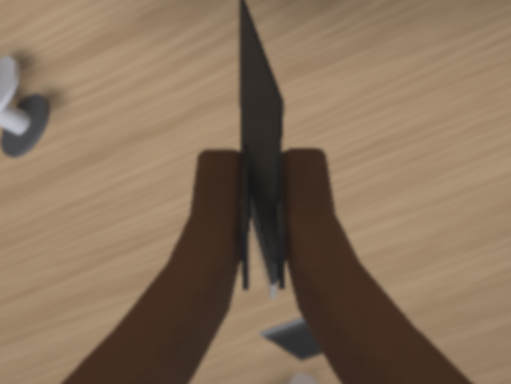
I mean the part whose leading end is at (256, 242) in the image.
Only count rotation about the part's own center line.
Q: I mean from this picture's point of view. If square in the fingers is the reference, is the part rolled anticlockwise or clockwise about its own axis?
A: anticlockwise
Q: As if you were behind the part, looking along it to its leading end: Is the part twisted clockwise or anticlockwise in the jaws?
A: anticlockwise
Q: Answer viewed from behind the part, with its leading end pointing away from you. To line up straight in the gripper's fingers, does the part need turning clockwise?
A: yes
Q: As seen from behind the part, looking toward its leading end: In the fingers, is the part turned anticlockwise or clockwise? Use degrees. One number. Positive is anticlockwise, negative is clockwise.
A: 14
